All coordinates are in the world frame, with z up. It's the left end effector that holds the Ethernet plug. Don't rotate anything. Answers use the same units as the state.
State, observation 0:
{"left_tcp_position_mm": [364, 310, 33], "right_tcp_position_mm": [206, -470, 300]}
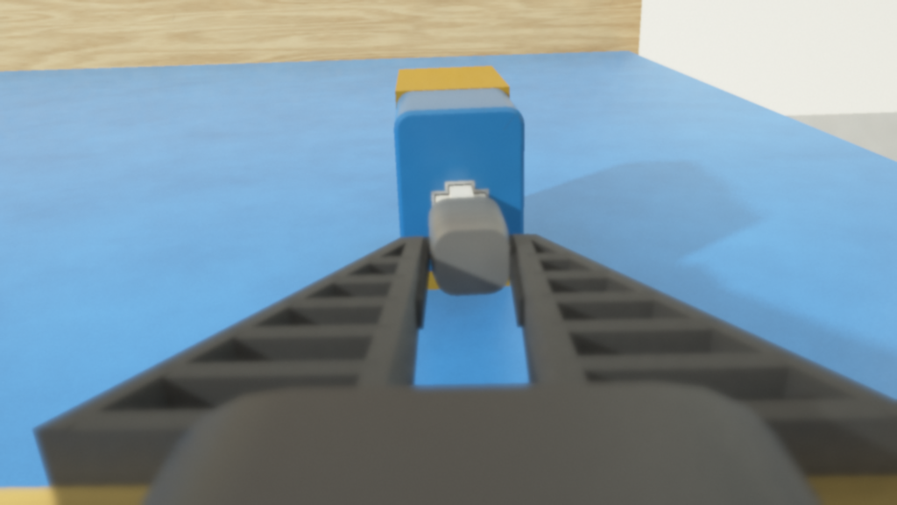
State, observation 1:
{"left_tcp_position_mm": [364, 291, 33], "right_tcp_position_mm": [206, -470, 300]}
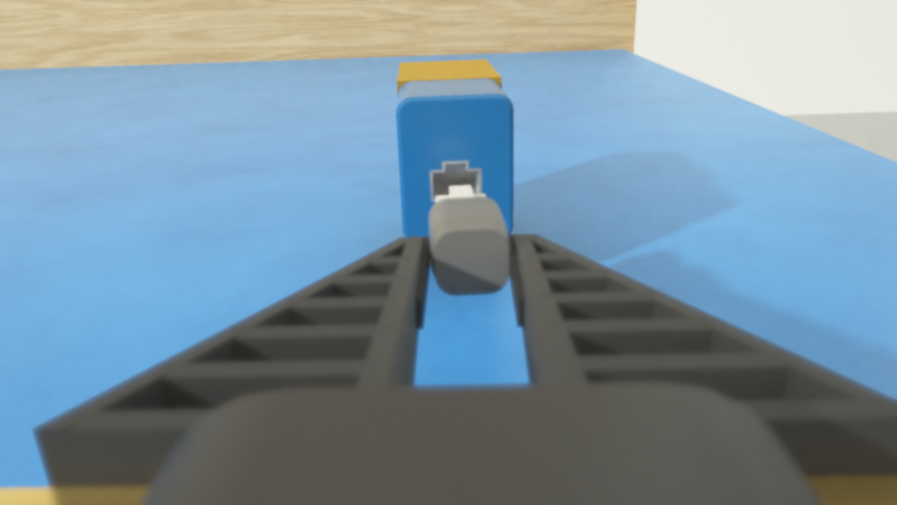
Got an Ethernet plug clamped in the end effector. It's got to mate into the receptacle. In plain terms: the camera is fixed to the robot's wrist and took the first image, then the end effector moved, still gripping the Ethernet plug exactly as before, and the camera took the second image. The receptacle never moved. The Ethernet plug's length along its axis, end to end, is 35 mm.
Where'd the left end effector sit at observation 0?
[364, 310, 33]

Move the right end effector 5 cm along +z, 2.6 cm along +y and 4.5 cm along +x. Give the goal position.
[251, -444, 350]
